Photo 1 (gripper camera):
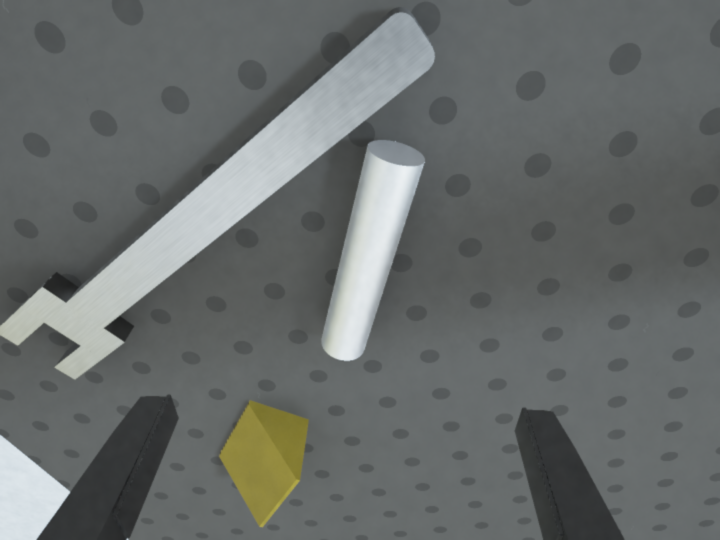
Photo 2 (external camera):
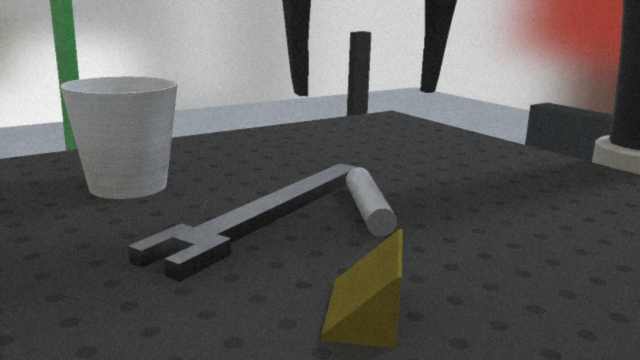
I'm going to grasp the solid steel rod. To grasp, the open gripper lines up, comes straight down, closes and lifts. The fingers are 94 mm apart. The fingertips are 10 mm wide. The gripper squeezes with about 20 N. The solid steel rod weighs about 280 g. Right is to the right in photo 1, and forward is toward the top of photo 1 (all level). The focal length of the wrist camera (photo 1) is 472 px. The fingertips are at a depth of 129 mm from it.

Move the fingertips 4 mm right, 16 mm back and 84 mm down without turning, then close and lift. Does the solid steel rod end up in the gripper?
Yes.
